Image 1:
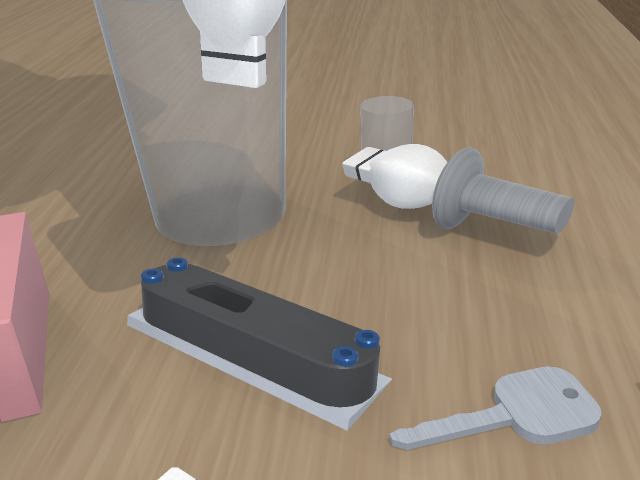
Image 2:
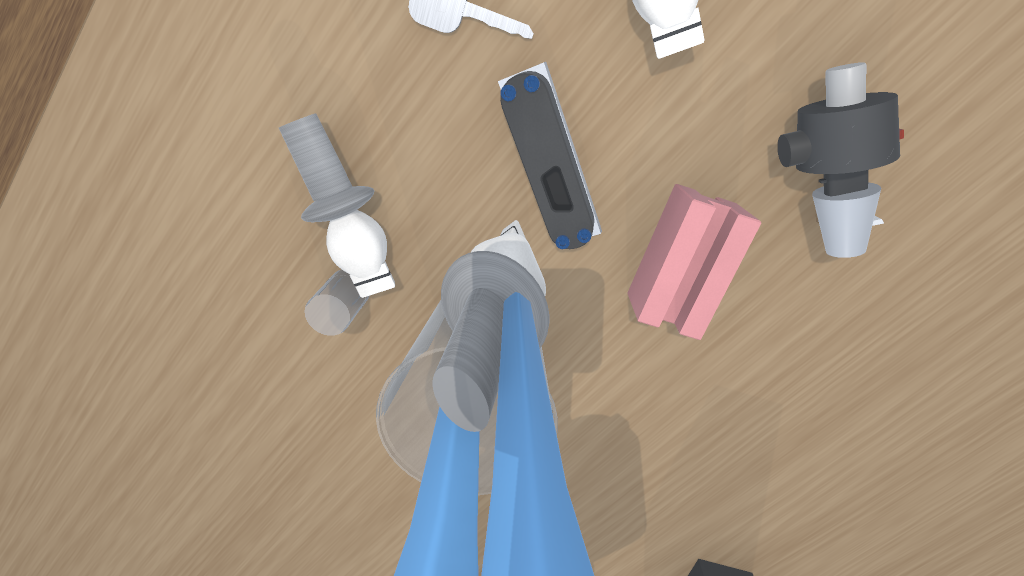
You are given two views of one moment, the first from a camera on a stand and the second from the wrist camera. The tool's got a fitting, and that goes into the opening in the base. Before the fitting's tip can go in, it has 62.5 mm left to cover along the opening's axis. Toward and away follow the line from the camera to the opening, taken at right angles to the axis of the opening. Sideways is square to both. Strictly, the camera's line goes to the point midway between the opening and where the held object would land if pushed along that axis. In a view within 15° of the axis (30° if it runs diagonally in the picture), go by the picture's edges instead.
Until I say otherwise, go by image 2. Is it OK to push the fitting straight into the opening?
Not yet. Move the fitting 5.2 mm right and 4.9 mm to the near side. Then slide it straight in.
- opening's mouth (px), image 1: (222, 295)
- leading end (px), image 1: (237, 82)
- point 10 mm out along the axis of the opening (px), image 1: (222, 265)
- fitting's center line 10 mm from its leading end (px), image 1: (235, 44)
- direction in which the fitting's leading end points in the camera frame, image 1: [-0.01, 0.92, 0.39]
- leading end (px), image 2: (519, 245)
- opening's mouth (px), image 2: (556, 191)
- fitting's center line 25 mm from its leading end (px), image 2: (507, 276)
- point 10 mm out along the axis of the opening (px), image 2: (553, 197)
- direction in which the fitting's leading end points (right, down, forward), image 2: [0.16, -0.46, 0.87]
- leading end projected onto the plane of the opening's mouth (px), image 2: (541, 196)
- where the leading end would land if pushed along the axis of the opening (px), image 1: (238, 286)
